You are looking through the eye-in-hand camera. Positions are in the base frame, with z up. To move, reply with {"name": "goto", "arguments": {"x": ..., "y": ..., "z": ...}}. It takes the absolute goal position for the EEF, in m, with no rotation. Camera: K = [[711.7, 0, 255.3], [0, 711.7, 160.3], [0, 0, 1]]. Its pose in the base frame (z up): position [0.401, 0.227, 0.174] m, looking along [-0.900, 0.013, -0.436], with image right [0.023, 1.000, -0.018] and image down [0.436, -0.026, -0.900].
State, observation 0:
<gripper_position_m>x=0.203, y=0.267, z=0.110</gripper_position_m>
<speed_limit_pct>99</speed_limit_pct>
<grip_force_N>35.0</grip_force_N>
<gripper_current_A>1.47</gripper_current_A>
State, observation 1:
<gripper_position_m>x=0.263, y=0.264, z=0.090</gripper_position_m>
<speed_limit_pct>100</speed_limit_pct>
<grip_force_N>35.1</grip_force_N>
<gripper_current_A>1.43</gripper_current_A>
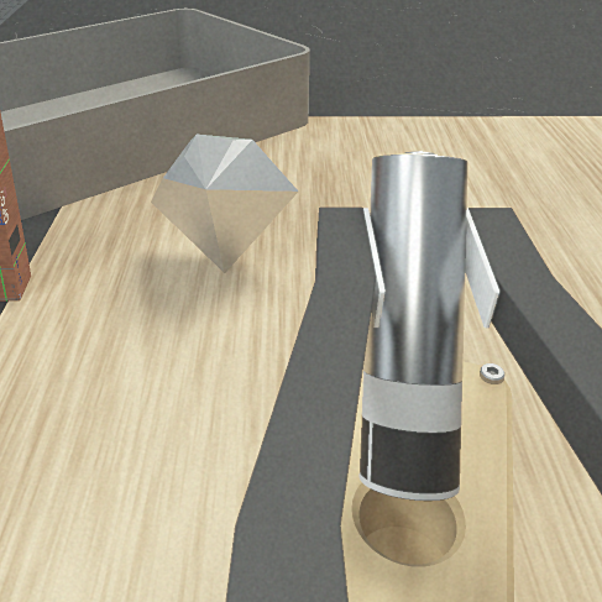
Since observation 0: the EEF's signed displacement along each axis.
x=0.060, y=-0.003, z=-0.020

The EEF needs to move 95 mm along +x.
{"name": "goto", "arguments": {"x": 0.358, "y": 0.264, "z": 0.090}}

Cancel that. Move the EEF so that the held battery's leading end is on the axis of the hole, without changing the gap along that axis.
{"name": "goto", "arguments": {"x": 0.261, "y": 0.265, "z": 0.090}}
